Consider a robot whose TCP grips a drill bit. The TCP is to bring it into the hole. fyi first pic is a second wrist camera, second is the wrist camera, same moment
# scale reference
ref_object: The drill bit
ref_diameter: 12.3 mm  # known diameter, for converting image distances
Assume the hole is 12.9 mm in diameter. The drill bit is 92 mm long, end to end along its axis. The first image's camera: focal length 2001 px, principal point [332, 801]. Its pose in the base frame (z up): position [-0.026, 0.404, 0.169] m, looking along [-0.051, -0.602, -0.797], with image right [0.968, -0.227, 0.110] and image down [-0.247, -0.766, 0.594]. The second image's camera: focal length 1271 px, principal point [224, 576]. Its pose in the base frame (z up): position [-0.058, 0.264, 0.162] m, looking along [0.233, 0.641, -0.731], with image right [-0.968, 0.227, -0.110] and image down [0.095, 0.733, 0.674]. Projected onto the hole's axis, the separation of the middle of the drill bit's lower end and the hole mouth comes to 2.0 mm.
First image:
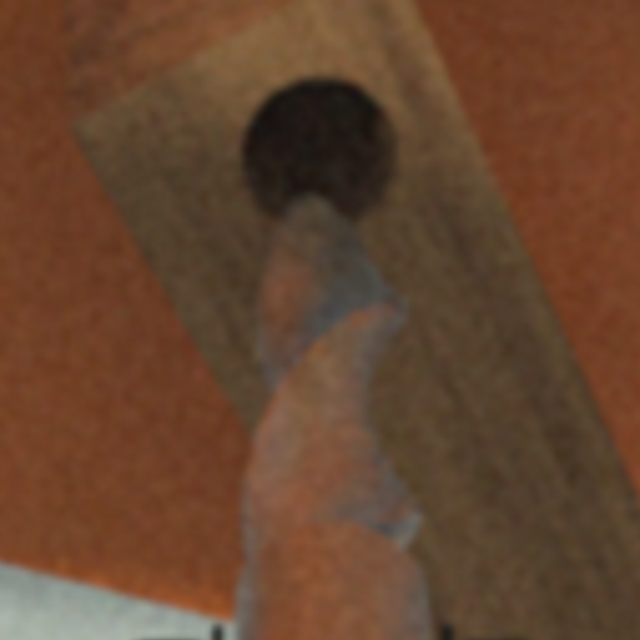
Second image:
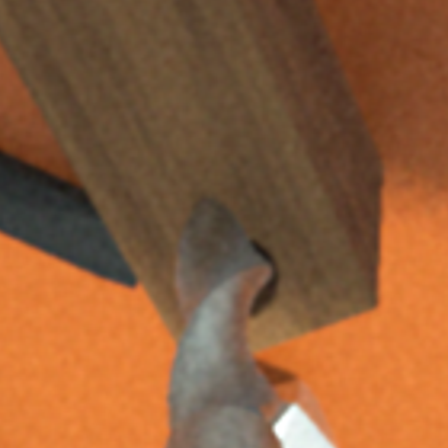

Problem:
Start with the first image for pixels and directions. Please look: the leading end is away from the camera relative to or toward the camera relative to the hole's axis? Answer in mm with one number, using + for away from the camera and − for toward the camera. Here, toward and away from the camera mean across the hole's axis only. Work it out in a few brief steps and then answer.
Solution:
The first image: leading end at [332, 255], hole at [320, 158]
The second image: leading end at [224, 235], hole at [231, 278]
Let g be the gap along the axis, d the offset away from the first image's camera, and s the offset to the right in the first image
s ≈ -1.3 mm
In the first image it looks 7.6 mm out along the axis: 0.34 g + 0.94 d + 0.01 s = 7.6
In the second image it looks -5.2 mm out along the axis: 0.5 g - 0.77 d + 0.39 s = -5.2
Solving: g = 2.0 mm, d = 7.4 mm
Final answer: 7.4
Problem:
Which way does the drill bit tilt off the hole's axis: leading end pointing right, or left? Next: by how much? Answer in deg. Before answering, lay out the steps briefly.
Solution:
Leading end at [332, 255]
50 mm back along its center line: [332, 588]
If it were straight, that would be at [418, 551]
The difference has a component of 93.5 px left
At about 15.65 px/mm, that's 93.5 / 15.65 = 6.0 mm
Its back end leans asin(6.0 / 50) = 7° that way, so its leading end points right
Final answer: 7° right
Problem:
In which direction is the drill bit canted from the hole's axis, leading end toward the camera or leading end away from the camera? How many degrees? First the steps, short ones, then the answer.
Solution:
Leading end at [332, 255]
50 mm back along its center line: [332, 588]
If it were straight, that would be at [418, 551]
The difference has a component of 13.2 px away from the camera
At about 13.48 px/mm, that's 13.2 / 13.48 = 1.0 mm
Its back end leans asin(1.0 / 50) = 1° that way, so its leading end points toward the camera
Final answer: 1° toward
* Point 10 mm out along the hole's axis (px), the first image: [333, 201]
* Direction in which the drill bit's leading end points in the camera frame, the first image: [0.00, -0.64, 0.77]
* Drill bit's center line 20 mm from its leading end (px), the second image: [224, 307]
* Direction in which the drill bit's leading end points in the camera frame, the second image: [0.00, -0.64, 0.77]
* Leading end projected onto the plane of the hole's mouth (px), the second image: [225, 228]
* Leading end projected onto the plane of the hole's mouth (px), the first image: [329, 246]
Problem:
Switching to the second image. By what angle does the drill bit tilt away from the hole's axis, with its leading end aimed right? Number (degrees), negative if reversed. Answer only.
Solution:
-6
